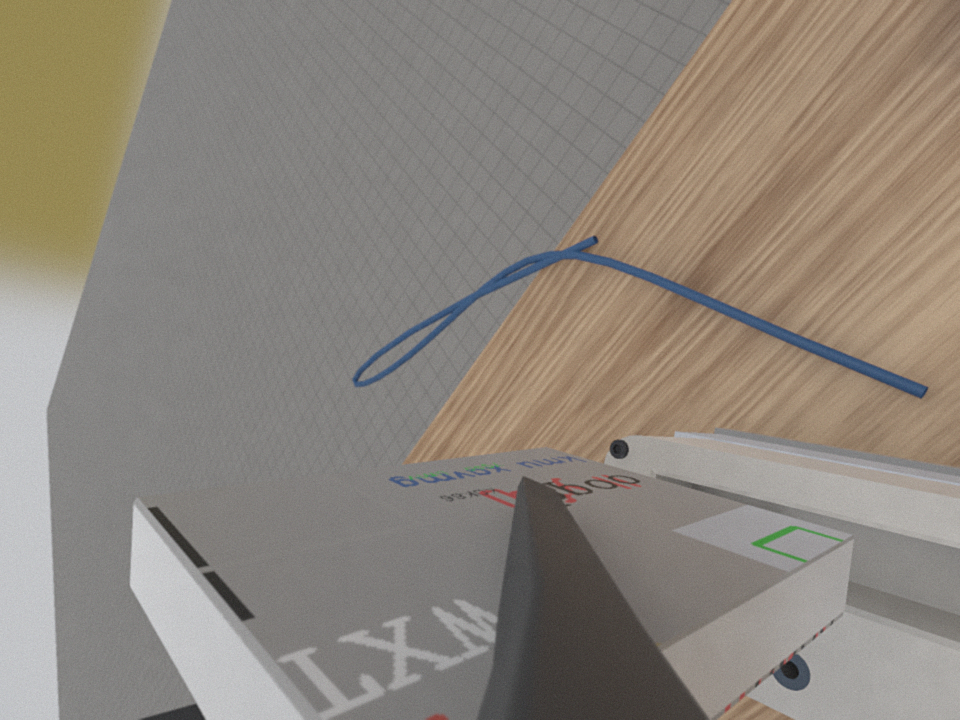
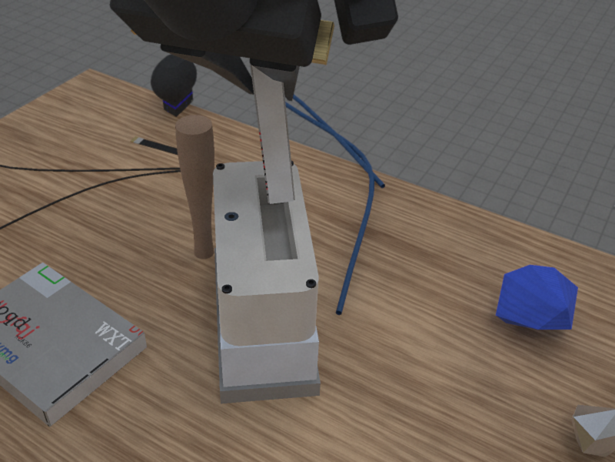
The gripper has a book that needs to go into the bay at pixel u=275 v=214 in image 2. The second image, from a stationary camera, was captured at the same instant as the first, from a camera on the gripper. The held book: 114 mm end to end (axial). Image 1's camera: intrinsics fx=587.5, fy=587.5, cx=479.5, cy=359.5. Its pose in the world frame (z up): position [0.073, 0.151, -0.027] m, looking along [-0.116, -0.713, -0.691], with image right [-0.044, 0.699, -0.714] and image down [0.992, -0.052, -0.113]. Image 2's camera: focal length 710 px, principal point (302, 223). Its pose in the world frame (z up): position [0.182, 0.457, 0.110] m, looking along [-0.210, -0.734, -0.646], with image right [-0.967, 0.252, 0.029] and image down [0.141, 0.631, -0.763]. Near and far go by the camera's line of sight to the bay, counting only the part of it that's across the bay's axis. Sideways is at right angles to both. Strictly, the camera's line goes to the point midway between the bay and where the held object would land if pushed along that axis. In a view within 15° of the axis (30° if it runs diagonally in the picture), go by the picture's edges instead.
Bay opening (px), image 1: (804, 551)
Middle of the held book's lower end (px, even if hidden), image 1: (666, 513)
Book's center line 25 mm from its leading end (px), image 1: (608, 531)
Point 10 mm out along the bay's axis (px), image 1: (790, 556)
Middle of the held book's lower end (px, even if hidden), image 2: (277, 165)
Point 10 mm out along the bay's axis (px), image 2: (276, 202)
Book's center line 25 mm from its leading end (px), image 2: (273, 133)
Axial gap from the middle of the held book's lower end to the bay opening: 20 mm
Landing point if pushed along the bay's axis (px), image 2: (277, 188)
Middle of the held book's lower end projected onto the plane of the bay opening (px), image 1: (701, 509)
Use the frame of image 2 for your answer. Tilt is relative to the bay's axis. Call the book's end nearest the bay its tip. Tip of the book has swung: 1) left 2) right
2
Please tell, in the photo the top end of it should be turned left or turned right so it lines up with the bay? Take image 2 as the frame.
right
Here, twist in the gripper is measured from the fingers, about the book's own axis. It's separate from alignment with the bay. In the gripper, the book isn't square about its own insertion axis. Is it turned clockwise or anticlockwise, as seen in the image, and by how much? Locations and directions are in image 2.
anticlockwise, 19°
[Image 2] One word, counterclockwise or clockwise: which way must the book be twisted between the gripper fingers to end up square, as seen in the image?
clockwise
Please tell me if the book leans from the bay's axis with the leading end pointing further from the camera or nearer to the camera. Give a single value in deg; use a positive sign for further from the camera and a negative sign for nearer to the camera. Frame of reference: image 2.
-1
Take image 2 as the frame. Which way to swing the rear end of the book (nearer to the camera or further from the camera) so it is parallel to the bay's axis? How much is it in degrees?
1° nearer
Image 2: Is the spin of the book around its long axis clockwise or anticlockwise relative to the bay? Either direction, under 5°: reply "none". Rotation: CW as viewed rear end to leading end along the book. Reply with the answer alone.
none
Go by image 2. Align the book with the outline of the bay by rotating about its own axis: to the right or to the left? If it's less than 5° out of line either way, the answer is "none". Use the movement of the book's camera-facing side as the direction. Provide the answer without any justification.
none
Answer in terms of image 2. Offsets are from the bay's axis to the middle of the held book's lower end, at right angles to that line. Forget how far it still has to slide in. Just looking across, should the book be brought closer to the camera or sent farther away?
closer
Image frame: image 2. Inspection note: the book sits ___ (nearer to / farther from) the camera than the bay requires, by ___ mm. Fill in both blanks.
Farther from, 28 mm
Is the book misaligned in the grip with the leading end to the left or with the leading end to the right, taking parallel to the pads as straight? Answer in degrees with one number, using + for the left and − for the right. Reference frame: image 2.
-7
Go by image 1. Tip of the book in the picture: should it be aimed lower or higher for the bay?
lower
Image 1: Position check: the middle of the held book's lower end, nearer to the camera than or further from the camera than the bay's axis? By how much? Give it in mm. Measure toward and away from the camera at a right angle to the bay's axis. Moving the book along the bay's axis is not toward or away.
23 mm further
